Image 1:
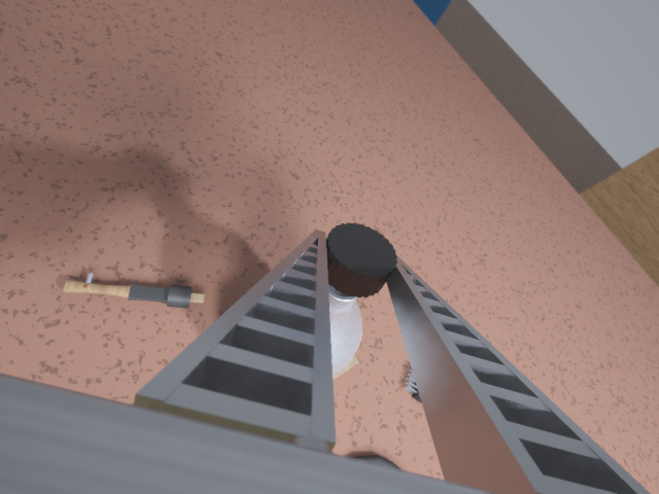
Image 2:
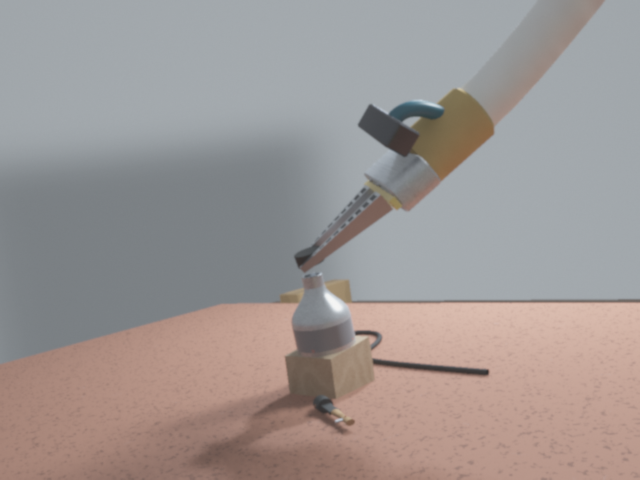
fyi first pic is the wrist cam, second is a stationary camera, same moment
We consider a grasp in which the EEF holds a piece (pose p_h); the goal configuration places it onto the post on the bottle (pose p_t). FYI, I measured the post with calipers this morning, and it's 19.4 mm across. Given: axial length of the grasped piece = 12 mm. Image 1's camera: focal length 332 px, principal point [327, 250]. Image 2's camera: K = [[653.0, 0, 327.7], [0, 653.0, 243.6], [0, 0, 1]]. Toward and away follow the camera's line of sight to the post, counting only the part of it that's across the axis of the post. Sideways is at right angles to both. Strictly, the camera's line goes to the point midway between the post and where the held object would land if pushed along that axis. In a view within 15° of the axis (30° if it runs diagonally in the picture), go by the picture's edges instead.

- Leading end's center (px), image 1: [351, 269]
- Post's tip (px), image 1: [341, 279]
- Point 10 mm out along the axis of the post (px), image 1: [351, 266]
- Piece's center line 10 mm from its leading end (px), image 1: [361, 251]
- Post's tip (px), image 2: [311, 274]
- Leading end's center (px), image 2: [311, 263]
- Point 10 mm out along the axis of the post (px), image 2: [309, 264]
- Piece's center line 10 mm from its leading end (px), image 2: [307, 253]
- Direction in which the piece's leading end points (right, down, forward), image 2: [0.33, 0.91, 0.24]
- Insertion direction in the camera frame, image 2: [0.20, 0.97, 0.15]
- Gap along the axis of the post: 10.7 mm
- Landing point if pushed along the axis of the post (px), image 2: [314, 274]
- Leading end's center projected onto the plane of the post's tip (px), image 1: [340, 283]
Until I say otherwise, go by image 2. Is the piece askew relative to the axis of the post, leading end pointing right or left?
Right
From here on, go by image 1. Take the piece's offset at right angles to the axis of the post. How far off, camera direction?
2.1 mm too close to the camera.
